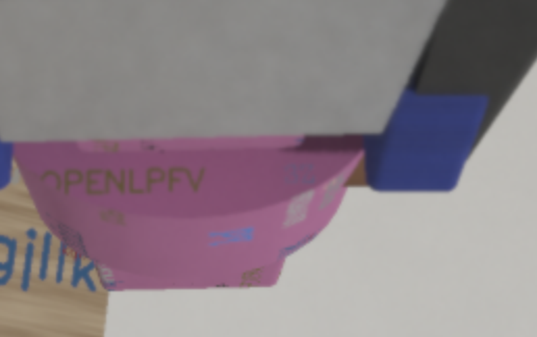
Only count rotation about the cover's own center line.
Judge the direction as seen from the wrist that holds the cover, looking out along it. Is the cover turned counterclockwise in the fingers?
Yes
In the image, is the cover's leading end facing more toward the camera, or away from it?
Away
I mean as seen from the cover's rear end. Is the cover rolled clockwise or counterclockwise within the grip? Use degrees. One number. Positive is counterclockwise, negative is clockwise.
2
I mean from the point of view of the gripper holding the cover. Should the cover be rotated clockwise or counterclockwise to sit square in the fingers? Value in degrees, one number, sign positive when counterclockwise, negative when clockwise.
-2
